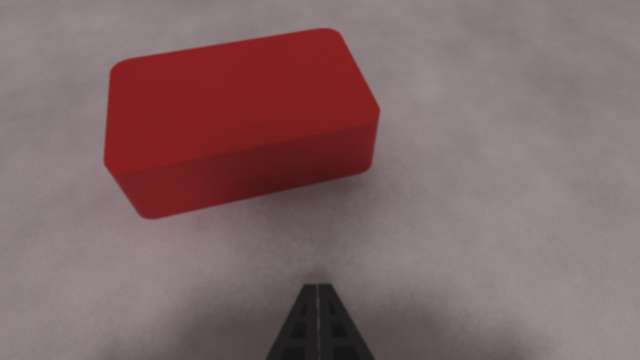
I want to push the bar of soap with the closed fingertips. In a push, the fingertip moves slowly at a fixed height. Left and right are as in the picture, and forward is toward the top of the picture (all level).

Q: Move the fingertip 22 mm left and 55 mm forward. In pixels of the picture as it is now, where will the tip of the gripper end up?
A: (253, 144)

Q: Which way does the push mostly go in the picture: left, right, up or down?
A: up

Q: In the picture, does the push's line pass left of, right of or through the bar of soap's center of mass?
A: Through it

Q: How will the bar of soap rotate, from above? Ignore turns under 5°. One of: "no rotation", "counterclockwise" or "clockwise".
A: no rotation
